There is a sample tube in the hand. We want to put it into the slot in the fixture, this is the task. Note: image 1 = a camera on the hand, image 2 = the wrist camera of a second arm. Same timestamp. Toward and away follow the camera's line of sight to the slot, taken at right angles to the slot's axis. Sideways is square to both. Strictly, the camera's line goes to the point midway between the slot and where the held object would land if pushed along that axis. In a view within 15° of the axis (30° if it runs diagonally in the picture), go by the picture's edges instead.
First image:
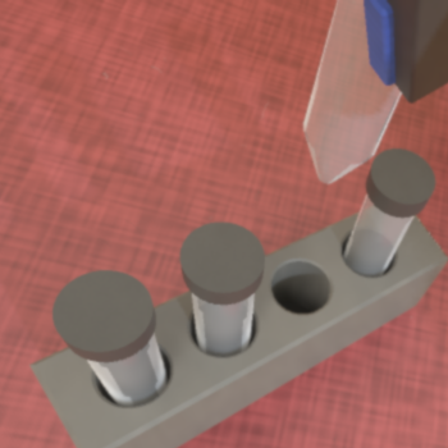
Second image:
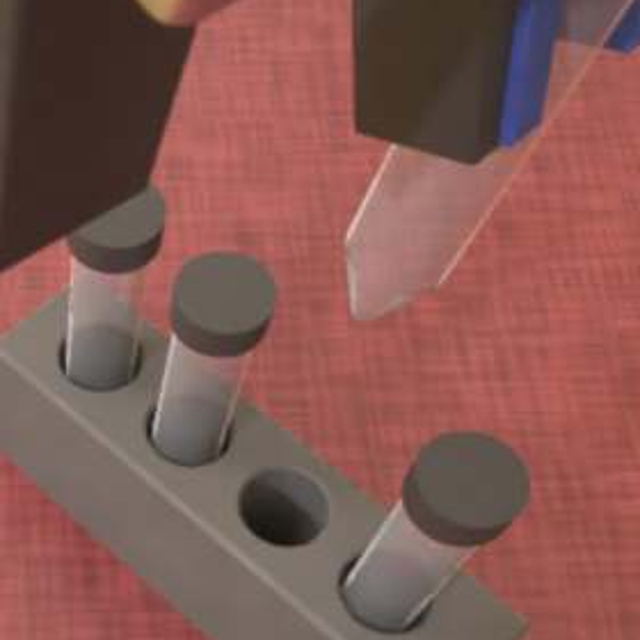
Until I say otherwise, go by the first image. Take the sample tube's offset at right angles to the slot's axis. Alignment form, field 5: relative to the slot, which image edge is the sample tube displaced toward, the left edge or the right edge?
Left edge

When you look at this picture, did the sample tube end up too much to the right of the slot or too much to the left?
left

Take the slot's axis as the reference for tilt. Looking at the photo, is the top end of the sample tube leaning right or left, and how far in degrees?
Right, 3.5°

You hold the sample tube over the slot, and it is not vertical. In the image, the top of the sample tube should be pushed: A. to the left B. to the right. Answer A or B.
A

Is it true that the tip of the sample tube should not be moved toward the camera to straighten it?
Yes

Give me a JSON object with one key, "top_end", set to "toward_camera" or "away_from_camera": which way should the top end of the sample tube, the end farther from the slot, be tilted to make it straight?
{"top_end": "toward_camera"}

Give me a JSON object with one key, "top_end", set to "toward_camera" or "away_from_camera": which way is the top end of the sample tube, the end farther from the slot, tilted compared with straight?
{"top_end": "away_from_camera"}

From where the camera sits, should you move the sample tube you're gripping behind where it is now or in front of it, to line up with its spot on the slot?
Behind

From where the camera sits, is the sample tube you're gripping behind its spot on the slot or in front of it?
In front

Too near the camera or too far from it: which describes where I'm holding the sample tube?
Too near the camera.
